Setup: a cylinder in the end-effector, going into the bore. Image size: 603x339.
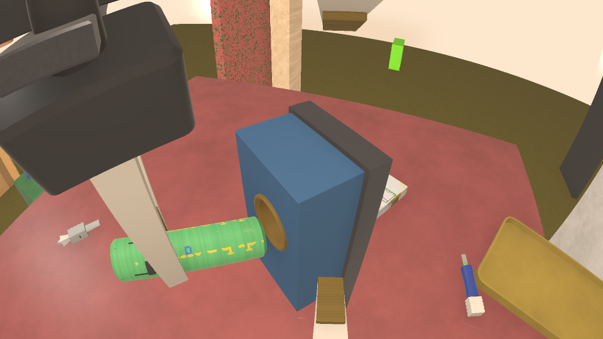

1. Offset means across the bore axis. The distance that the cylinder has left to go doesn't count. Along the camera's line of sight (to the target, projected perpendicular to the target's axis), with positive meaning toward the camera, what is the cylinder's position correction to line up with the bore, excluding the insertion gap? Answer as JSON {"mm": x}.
{"mm": 15.9}
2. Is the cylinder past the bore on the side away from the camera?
Yes
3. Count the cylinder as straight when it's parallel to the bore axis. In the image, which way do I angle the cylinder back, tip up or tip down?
Tip up
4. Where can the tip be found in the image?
(261, 236)
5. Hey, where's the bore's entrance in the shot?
(268, 223)
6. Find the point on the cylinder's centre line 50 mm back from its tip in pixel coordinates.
(175, 251)
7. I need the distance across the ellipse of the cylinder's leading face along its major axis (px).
34 px
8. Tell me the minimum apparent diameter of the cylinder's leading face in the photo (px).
8 px
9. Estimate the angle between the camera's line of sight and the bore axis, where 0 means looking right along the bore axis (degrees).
74°
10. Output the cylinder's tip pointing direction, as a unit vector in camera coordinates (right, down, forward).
[0.91, -0.13, 0.39]
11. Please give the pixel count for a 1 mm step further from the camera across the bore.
0.5
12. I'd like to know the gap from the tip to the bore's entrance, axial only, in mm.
2.4 mm
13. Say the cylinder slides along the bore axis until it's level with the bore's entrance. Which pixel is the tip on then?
(265, 234)
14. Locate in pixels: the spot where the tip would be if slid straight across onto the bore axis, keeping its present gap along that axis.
(263, 225)
